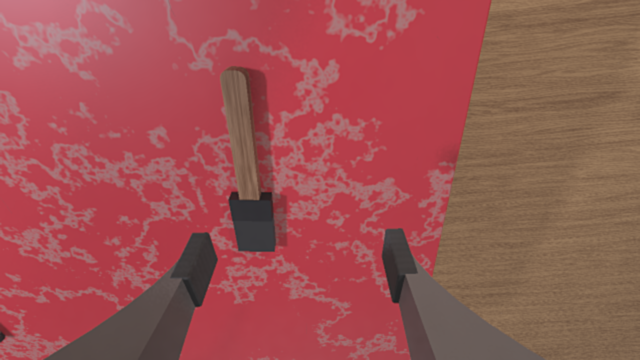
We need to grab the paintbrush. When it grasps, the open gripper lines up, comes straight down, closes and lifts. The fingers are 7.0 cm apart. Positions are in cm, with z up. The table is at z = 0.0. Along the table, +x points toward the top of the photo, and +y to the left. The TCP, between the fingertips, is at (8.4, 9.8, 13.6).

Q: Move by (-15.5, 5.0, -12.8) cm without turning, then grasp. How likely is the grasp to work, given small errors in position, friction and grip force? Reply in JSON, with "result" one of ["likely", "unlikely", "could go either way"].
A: {"result": "unlikely"}
